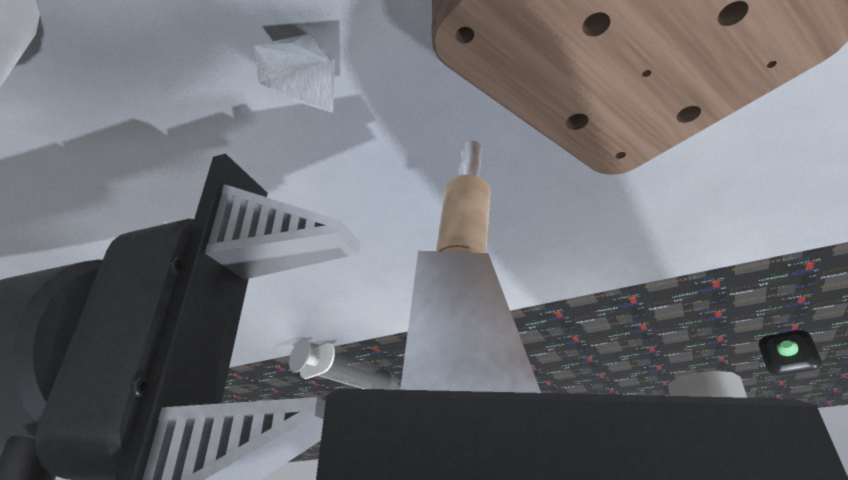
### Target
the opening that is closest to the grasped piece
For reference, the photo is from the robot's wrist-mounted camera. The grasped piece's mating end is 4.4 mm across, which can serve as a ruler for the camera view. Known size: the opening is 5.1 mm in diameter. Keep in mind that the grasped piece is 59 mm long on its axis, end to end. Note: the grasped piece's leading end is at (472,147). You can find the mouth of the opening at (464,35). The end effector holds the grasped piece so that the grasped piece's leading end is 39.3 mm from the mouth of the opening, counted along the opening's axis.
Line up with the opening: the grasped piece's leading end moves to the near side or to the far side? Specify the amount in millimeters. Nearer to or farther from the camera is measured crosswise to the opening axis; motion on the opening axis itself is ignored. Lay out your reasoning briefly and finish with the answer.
Tip at (472,147), opening at (464,35)
Gap along the axis ≈ 39.3 mm
Pushed straight in, it lands at (466,38)
Its miss has a component of 3.4 px to the far side
Scale that way ≈ 3.3 px/mm
Offset = 3.4 / 3.3 = 1.0 mm
Final answer: near side, 1.0 mm
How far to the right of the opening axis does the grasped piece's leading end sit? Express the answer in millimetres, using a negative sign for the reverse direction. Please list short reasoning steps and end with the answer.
Tip at (472,147), opening at (464,35)
Gap along the axis ≈ 39.3 mm
Pushed straight in, it lands at (466,38)
Its miss has a component of 1.0 px right
Scale that way ≈ 3.77 px/mm
Offset = 1.0 / 3.77 = 0.3 mm
Final answer: 0.3
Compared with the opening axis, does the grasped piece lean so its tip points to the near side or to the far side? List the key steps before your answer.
If it were straight, the grasped piece would be seen about 47° from end-on
It's seen about 43° from end-on
Its back end leans 47 - 43 = 4° to the near side, so its tip points to the far side
Final answer: far side
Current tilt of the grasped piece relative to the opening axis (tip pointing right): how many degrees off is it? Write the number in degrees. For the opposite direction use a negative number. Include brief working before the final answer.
Tip at (472,147)
20 mm back along its center line: (464,215)
If it were straight, that would be at (476,219)
The difference has a component of 11.0 px left
At about 4.92 px/mm, that's 11.0 / 4.92 = 2.2 mm
Its back end leans asin(2.2 / 20) = 6° that way, so its tip points right
Final answer: 6
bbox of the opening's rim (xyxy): [455, 26, 474, 43]
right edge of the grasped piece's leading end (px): (481,147)
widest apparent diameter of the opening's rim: 19 px
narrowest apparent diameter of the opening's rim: 17 px
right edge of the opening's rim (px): (474,34)
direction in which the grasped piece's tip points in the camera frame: [0.12, -0.80, 0.58]
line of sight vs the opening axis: 35°
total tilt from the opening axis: 8°
